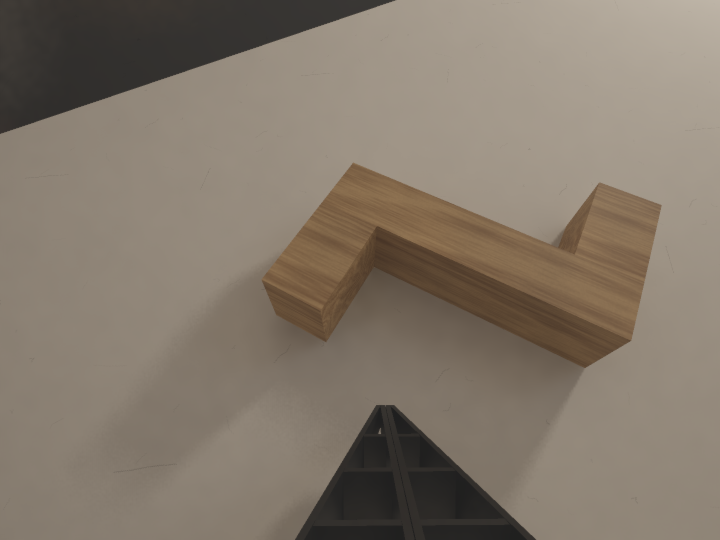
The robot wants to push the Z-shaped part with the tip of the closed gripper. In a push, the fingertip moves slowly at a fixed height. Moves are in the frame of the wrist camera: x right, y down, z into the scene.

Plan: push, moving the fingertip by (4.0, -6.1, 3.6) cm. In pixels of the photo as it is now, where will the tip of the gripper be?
(472, 245)

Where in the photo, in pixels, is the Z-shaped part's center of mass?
(464, 261)

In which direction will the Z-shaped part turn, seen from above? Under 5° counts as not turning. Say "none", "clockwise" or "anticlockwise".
none
